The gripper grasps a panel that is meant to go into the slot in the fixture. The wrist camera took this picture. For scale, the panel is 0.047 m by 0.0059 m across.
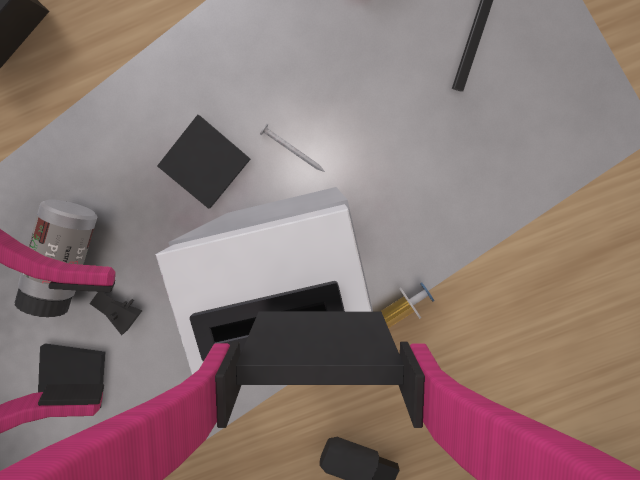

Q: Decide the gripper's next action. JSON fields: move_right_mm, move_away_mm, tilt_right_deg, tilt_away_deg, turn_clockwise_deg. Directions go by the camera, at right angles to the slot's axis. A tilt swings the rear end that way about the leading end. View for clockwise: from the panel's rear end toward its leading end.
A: {"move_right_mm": -19.6, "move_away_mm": 8.2, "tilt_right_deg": 0, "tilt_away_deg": 0, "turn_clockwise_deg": -13}
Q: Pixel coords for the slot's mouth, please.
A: (268, 323)
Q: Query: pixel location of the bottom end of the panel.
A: (320, 318)
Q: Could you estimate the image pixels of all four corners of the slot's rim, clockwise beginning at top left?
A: (210, 328), (324, 302), (327, 317), (214, 343)
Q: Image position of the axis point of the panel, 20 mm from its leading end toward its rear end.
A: (320, 338)
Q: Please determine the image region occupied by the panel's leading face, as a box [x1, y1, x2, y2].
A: [258, 311, 381, 325]
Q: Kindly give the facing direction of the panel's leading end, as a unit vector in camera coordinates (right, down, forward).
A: [0.00, -0.16, 0.99]
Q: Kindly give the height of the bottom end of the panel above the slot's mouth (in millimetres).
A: 8.4
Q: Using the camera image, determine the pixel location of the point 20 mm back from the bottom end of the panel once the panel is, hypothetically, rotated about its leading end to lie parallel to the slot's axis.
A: (320, 338)
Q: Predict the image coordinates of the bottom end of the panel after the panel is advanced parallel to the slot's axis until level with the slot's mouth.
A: (319, 311)
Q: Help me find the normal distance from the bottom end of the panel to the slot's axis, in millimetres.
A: 21.3
